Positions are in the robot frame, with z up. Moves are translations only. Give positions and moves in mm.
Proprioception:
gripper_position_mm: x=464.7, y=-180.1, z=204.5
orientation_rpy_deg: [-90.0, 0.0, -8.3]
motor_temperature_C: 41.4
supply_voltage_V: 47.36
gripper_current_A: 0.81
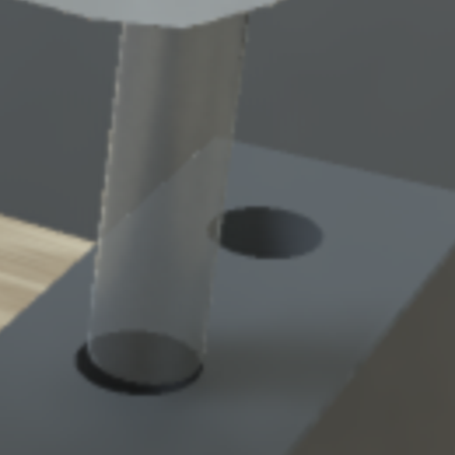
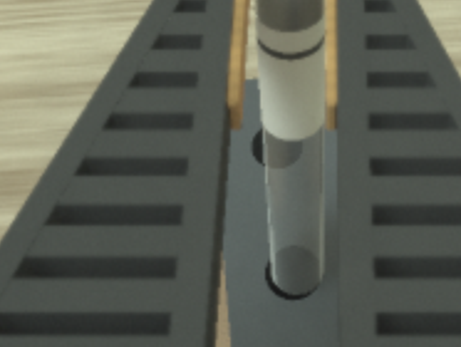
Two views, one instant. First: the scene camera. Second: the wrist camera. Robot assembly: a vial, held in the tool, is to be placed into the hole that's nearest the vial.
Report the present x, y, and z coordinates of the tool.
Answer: x=464.7, y=-180.1, z=204.5
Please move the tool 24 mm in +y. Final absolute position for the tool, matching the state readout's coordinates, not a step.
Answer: x=464.7, y=-156.1, z=204.5
